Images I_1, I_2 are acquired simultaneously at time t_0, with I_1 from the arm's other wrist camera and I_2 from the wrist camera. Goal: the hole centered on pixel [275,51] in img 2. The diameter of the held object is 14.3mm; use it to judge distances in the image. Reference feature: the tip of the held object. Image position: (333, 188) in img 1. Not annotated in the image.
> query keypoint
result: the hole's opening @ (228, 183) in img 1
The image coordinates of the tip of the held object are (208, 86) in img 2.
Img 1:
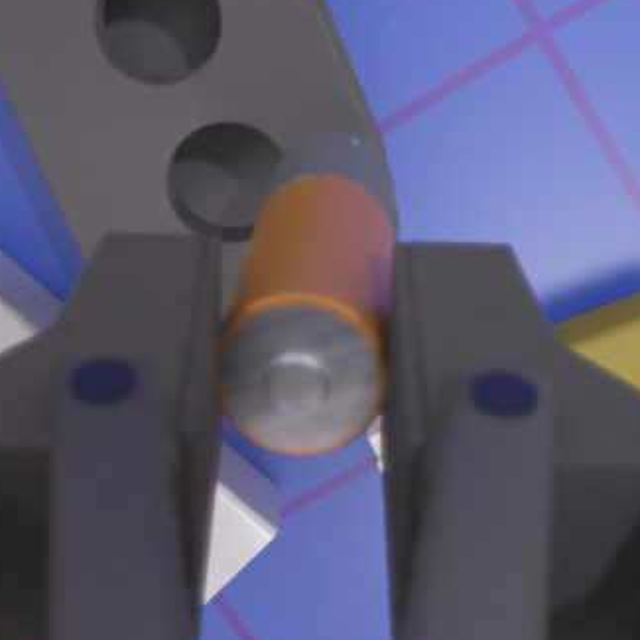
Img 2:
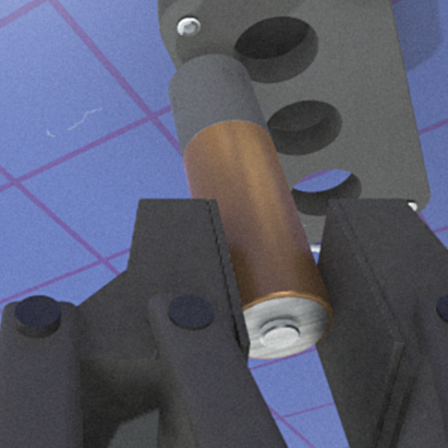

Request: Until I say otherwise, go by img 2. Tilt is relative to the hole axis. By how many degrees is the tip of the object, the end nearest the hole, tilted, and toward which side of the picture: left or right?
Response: 4.2° to the left

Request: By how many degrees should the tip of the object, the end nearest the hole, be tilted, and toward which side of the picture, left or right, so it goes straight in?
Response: 4.2° to the right

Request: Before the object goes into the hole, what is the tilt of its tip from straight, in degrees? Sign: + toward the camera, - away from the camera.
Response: -2.4°

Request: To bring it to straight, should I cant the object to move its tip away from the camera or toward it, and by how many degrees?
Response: Tip toward the camera, 2.4°

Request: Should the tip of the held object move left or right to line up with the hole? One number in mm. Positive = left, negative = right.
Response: -12.7

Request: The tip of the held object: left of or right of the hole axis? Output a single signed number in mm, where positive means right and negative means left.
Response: -12.7

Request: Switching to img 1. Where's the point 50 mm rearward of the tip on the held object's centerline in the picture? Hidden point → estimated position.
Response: (298, 379)

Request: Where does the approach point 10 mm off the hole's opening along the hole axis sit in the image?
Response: (222, 204)

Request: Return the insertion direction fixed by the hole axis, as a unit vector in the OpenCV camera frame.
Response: [0.04, -0.25, 0.97]

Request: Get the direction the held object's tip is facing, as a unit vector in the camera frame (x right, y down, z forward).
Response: [0.10, -0.31, 0.95]

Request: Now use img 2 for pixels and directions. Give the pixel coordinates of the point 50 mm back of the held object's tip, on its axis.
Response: (278, 329)

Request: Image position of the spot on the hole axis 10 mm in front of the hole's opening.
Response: (285, 87)

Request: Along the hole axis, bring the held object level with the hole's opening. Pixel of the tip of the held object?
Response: (203, 58)

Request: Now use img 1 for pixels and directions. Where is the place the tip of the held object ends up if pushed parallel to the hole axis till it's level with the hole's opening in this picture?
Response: (333, 173)
